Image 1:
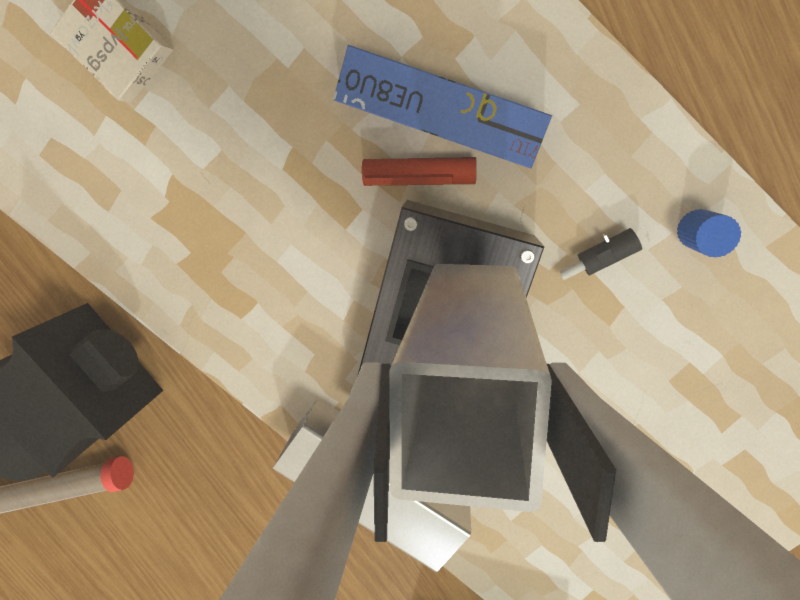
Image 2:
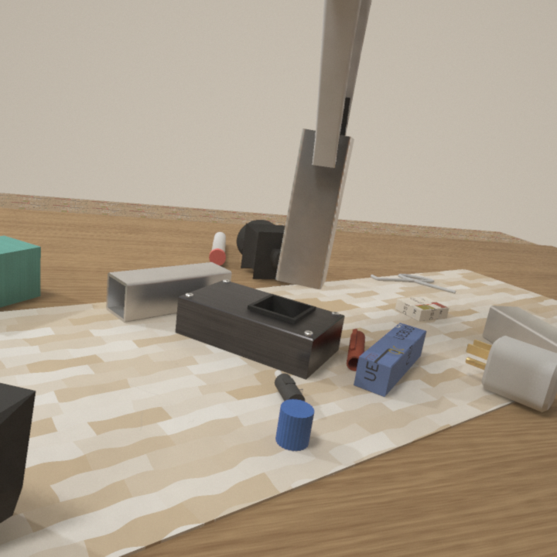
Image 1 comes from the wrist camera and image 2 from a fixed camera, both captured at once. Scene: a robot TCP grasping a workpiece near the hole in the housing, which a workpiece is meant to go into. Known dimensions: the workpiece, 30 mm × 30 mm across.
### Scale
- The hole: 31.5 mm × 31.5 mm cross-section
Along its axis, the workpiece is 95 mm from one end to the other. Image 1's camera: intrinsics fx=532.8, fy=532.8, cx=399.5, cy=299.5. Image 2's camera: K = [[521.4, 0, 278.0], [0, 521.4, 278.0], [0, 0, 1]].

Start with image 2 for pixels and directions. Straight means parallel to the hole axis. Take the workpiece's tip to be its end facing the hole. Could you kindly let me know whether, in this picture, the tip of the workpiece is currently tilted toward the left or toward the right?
The tip is tilted toward the left.
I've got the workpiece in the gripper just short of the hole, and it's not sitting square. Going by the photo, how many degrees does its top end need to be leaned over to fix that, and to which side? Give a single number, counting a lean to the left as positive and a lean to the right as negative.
1.8°
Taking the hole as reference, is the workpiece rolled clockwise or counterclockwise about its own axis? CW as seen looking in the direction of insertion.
counterclockwise
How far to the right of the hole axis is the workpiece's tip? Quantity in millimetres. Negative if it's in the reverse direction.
10
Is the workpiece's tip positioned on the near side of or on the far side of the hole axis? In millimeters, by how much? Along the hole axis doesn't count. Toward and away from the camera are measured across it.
15 mm to the near side
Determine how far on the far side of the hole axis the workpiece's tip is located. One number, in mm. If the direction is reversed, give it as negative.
-15
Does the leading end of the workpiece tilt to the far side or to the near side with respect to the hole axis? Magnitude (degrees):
2.9 degrees to the near side
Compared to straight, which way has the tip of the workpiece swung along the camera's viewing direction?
Toward the camera
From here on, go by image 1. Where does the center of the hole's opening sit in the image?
[438, 313]
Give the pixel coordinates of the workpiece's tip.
[473, 305]
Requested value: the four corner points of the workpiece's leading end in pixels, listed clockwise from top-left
[433, 263], [518, 266], [513, 346], [431, 342]
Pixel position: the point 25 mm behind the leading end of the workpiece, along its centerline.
[472, 326]
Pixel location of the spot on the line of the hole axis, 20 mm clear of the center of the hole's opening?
[436, 329]
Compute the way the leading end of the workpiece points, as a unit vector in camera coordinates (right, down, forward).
[0.15, -0.26, 0.95]
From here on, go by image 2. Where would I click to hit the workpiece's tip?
[301, 280]
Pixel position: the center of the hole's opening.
[282, 306]
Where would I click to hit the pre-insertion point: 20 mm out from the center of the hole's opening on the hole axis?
[286, 279]
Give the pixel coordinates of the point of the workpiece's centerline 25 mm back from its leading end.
[308, 243]
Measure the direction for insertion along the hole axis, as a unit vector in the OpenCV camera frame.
[-0.14, 0.95, 0.28]
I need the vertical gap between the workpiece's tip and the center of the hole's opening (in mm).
25
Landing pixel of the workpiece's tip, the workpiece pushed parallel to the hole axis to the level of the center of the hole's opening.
[295, 315]
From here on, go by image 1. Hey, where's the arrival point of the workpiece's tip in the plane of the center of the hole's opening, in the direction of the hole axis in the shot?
[471, 287]
